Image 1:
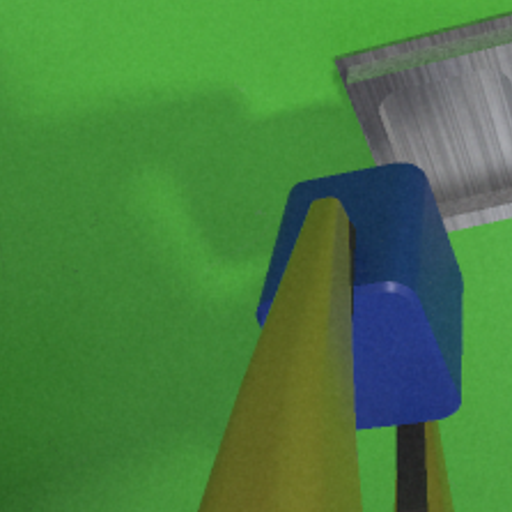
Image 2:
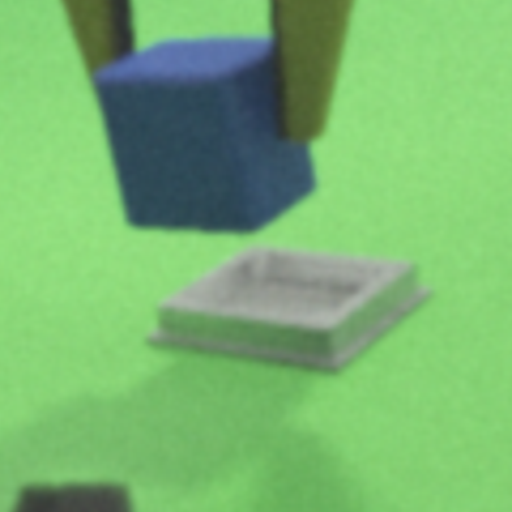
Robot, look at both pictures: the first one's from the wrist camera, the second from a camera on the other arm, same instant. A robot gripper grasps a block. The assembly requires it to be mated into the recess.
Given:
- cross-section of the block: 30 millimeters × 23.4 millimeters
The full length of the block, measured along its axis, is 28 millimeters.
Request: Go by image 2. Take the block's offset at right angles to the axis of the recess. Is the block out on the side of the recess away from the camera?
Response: No
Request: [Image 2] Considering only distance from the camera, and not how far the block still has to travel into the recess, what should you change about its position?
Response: Move it farther from the camera
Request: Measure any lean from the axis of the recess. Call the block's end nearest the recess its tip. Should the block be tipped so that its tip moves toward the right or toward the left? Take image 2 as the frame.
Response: Its tip should move toward the left.
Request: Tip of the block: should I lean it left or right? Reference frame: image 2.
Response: Left.
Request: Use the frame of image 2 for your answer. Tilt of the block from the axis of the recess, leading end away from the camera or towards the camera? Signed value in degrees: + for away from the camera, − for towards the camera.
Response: +1
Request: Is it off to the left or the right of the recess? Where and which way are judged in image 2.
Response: left
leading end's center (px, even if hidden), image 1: (378, 238)
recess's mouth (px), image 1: (461, 148)
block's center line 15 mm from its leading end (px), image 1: (370, 302)
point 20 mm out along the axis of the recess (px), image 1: (466, 221)
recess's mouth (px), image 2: (287, 283)
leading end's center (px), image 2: (223, 208)
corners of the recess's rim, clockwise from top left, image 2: (183, 300), (255, 252), (389, 267), (322, 318)
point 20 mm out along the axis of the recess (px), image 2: (273, 182)
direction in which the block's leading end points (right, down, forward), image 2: [0.18, 0.95, 0.27]
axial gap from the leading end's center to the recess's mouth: 20.4 mm
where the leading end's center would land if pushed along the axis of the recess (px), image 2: (238, 315)
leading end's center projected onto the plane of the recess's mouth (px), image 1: (382, 164)
